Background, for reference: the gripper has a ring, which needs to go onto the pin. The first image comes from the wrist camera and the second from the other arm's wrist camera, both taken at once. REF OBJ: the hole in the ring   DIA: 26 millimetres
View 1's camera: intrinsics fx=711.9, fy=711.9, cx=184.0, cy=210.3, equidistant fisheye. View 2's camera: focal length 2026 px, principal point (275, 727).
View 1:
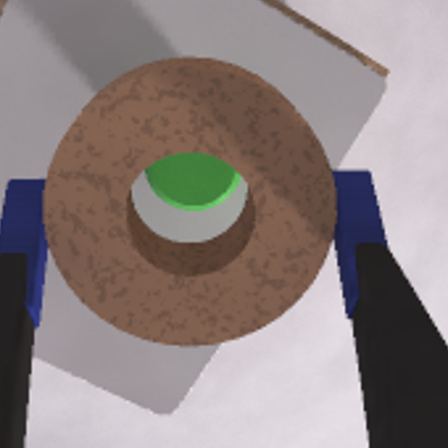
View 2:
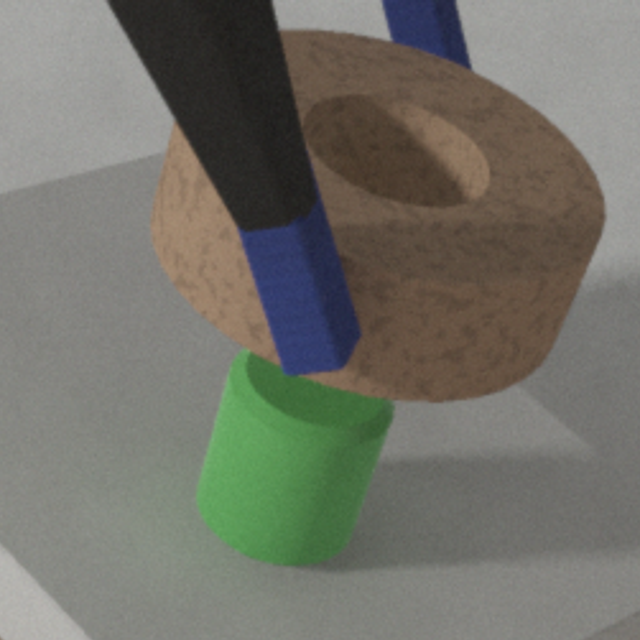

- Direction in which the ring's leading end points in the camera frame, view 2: [-0.26, 0.67, 0.70]
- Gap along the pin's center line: 19.2 mm
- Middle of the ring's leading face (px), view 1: (189, 188)
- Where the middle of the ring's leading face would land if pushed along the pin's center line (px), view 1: (187, 164)
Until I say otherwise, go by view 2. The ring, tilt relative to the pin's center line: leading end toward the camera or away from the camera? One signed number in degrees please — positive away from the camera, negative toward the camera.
-1
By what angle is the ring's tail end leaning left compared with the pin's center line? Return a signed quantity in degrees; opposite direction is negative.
-1
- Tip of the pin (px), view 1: (194, 166)
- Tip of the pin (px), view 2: (316, 380)
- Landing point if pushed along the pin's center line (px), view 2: (322, 375)
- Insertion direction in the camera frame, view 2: [-0.23, 0.67, 0.71]
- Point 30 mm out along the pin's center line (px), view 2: (371, 204)
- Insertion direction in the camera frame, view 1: [-0.01, -0.34, 0.94]
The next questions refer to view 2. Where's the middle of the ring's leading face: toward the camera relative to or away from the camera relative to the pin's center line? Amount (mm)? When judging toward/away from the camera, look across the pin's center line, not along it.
Away, 1.5 mm
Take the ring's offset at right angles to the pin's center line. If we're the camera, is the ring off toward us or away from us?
away from us
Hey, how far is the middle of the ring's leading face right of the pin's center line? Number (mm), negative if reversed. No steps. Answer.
+0.7
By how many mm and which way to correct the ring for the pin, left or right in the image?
0.7 mm left
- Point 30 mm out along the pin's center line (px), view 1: (198, 206)
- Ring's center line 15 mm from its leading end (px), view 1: (189, 210)
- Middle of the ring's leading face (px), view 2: (356, 266)
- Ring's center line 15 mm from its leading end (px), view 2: (388, 174)
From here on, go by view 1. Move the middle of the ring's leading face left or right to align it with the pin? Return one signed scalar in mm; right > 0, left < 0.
+1.6
